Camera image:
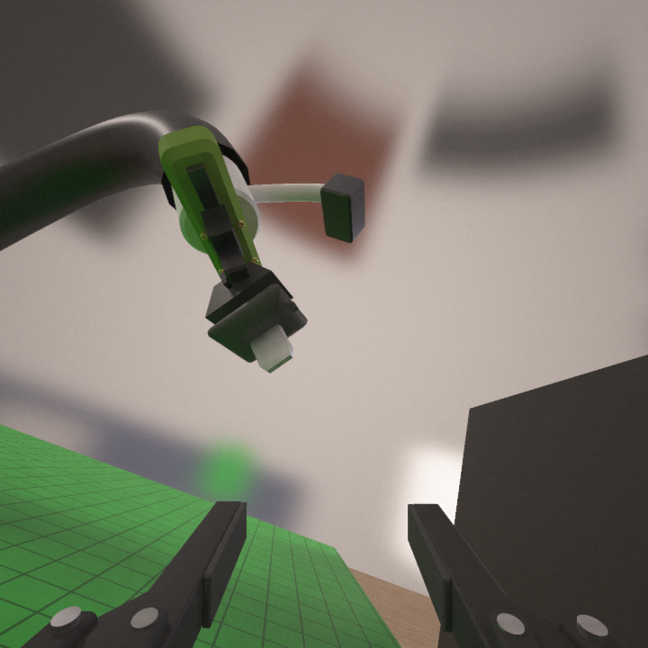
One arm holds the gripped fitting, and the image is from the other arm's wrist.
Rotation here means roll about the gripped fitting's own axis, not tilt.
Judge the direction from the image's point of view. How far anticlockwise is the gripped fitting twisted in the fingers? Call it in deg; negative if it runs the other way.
16

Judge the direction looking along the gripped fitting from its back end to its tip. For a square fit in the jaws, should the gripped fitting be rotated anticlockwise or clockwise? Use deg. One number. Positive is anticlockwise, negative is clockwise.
16

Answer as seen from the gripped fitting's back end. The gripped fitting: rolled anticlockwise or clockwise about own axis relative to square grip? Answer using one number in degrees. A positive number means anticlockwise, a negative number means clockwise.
-16

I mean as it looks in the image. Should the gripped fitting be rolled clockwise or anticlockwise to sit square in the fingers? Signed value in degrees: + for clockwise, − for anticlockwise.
16
